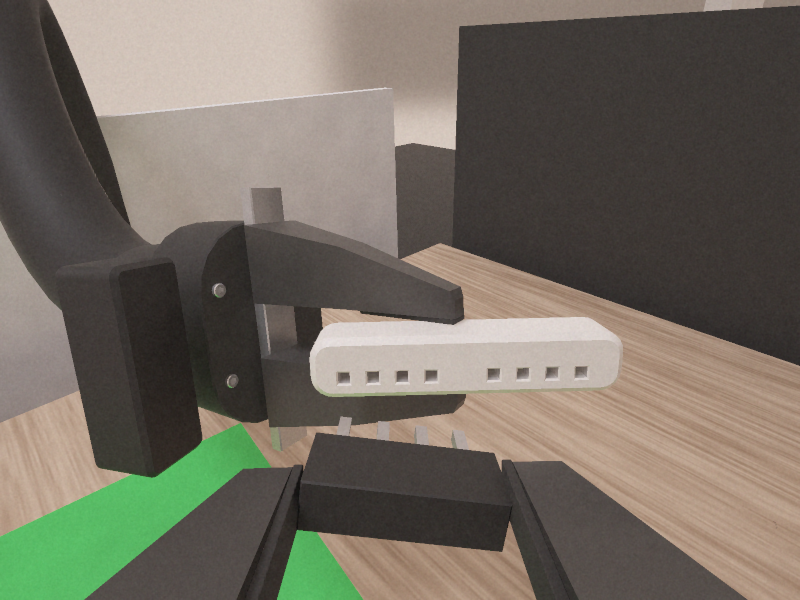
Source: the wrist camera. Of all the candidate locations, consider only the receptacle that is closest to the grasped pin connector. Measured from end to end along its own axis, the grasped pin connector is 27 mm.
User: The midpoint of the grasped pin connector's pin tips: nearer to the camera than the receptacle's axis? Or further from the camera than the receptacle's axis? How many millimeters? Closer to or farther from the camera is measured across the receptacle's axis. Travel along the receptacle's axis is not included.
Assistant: nearer, 1 mm

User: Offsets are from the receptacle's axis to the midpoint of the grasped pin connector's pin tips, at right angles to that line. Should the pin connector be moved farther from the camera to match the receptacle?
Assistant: Yes

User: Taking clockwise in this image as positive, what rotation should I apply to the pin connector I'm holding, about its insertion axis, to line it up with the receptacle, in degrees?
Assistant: -9°

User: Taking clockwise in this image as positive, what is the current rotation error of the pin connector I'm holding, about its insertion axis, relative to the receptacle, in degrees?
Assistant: +9°

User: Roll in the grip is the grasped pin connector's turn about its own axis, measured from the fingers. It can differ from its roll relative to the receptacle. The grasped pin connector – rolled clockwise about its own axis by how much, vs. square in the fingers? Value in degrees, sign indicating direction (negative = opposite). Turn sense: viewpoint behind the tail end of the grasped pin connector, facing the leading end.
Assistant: 9

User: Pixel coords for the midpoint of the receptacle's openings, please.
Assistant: [387, 377]

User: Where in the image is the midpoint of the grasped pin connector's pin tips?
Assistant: [401, 428]

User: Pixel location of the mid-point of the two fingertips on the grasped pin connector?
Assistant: [402, 478]

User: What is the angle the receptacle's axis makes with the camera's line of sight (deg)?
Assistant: 23 deg

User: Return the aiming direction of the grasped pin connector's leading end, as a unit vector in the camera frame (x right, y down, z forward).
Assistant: [-0.01, -0.24, 0.97]

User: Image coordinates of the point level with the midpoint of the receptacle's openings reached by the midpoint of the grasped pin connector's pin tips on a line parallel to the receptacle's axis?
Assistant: [400, 375]
